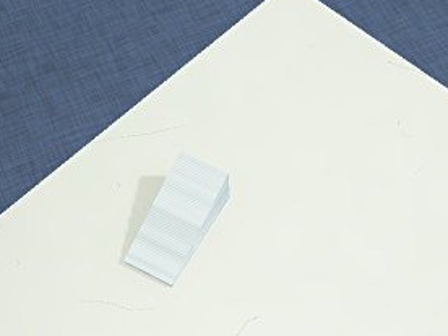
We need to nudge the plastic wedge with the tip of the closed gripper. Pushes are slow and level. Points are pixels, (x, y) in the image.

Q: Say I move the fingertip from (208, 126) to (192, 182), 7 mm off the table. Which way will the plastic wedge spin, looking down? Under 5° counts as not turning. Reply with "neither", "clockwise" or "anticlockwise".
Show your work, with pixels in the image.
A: In the image, it goes mostly down.
The center of mass is at (184, 210).
The push's line passes through the center of mass.
Pushing down, through the center of mass, slides it with almost no turn.
Answer: neither
